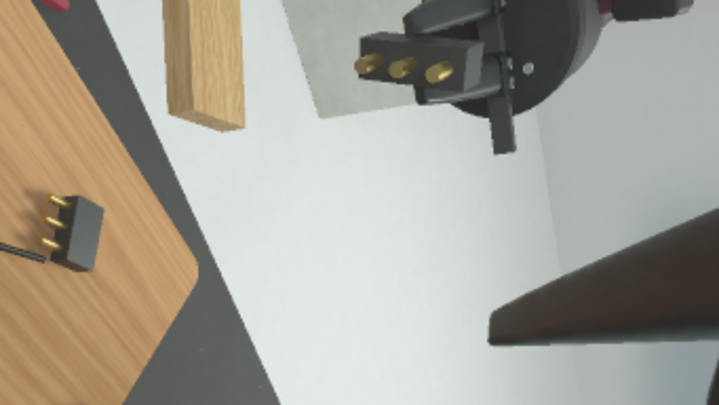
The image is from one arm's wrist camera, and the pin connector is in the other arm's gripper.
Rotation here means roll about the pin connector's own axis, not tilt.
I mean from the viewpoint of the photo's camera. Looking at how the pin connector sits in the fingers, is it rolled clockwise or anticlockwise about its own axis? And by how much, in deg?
clockwise, 15°
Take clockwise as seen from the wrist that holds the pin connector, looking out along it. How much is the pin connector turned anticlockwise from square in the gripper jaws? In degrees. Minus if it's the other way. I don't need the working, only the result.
15
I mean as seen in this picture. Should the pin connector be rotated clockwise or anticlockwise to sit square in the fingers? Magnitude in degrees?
anticlockwise, 15°
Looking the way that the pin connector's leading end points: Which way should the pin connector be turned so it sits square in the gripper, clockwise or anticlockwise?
clockwise
